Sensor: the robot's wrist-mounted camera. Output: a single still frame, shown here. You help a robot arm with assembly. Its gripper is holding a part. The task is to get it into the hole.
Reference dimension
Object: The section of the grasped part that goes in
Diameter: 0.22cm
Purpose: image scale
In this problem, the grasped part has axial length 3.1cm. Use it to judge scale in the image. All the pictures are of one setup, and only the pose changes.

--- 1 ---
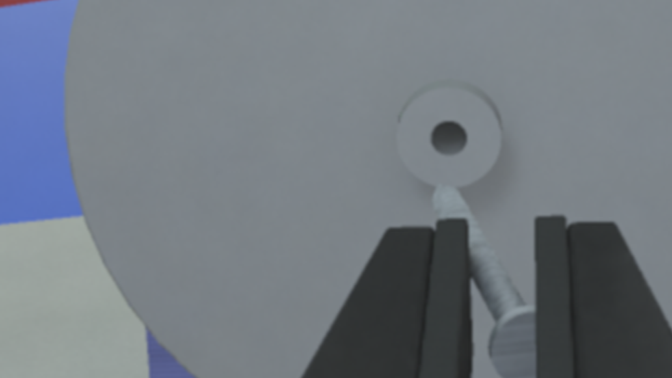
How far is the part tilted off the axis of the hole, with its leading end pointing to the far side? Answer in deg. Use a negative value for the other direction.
+2
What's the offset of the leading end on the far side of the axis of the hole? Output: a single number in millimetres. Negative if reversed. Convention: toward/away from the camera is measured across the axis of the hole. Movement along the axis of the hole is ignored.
+0.1
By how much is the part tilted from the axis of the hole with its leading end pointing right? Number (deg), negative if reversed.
-13
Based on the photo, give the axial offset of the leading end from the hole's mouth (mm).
11.8

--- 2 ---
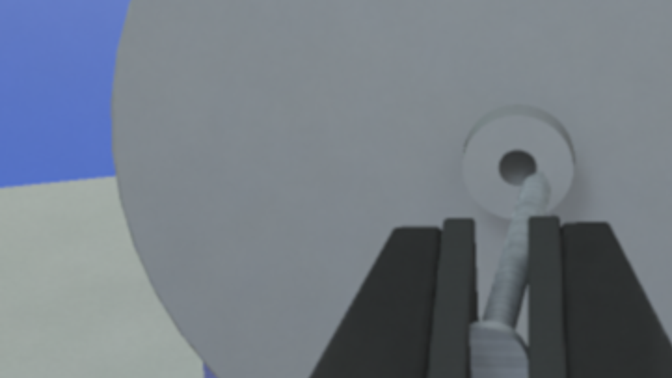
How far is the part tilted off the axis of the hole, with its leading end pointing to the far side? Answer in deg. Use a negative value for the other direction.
0
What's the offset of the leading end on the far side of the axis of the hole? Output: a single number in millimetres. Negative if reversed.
-0.5
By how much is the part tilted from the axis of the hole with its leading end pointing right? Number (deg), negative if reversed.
+4
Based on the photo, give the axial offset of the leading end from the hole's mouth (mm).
1.8

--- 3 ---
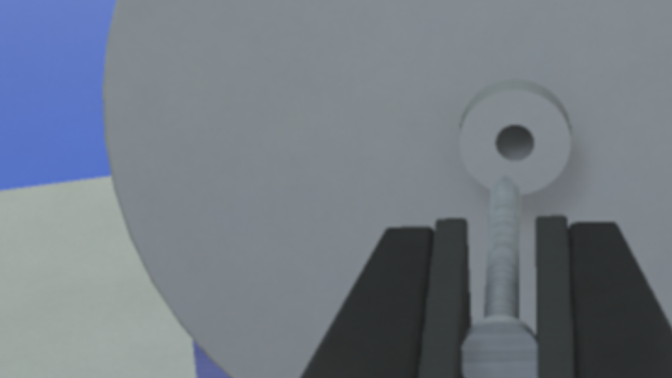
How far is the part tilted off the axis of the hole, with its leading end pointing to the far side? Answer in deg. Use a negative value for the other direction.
+1
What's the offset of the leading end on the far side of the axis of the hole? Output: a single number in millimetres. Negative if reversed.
+2.1
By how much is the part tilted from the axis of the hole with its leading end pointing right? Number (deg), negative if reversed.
0
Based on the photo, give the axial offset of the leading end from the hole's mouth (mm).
1.8

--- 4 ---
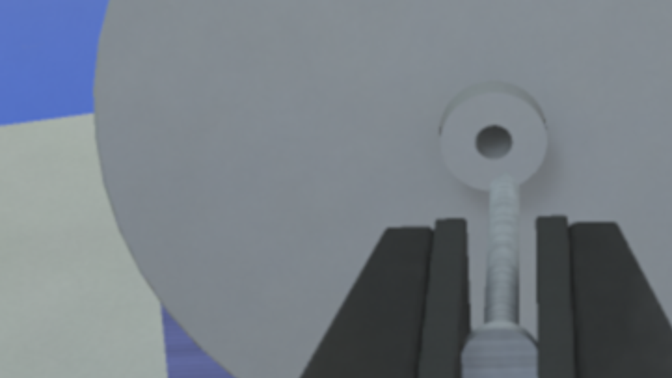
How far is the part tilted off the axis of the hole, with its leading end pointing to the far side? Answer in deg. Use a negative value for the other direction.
+3
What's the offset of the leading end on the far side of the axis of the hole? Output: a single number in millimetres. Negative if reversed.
-1.0
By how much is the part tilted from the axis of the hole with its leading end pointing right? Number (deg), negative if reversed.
+3
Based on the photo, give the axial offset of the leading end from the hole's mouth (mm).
8.1

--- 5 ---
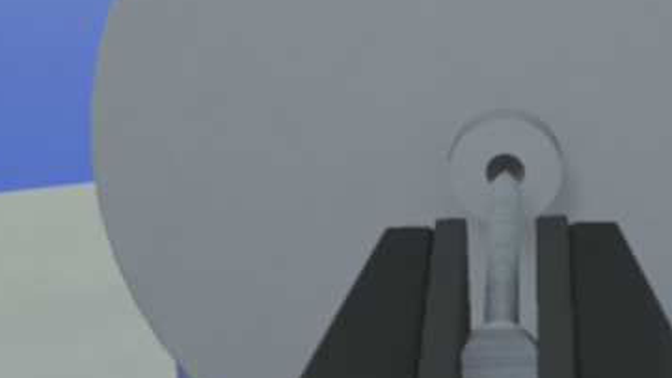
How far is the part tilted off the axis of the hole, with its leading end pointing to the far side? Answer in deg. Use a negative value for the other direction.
0
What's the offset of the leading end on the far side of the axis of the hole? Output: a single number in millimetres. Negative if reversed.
0.0
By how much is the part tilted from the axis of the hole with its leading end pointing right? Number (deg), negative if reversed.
0
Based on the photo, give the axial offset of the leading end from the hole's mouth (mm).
0.1

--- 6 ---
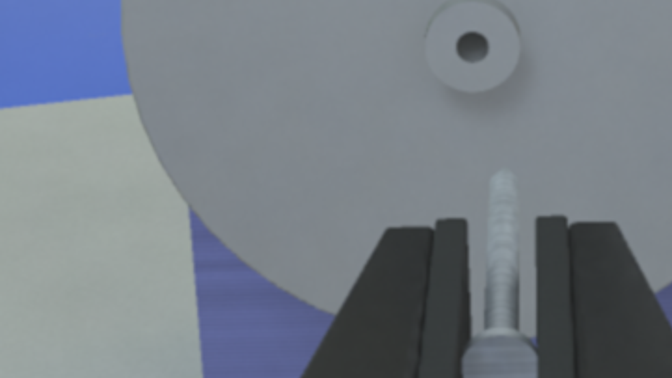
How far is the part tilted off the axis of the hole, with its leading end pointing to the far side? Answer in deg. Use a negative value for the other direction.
0
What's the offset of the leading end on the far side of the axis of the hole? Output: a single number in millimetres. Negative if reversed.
-0.4
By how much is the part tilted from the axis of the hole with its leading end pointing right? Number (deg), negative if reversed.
0
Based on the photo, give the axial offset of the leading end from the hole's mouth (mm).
28.5

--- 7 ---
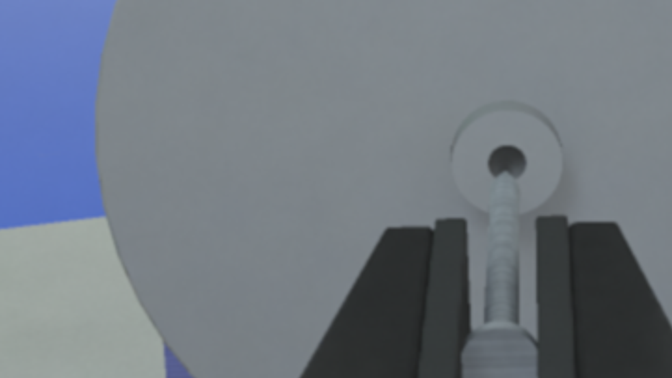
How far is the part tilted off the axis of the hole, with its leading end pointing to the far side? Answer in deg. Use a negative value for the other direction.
-2
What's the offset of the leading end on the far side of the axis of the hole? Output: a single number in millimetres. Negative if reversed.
-0.1
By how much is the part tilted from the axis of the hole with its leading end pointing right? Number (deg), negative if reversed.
+2
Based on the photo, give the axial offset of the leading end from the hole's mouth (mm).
2.4

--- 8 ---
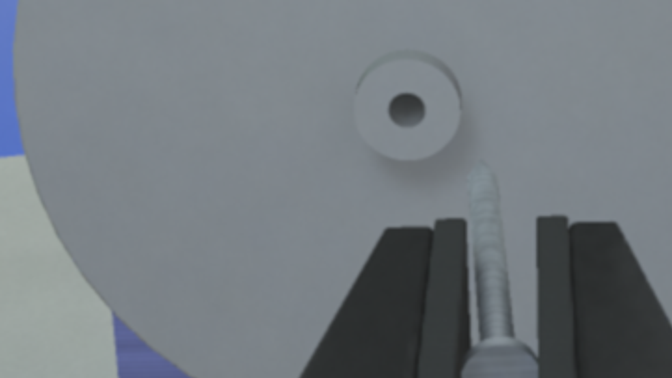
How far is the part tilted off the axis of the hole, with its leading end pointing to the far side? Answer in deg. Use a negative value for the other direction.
-3
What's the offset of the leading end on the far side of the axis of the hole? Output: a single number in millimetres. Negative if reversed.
+0.2
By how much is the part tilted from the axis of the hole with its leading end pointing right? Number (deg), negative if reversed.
-4
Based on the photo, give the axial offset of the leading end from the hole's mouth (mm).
8.7
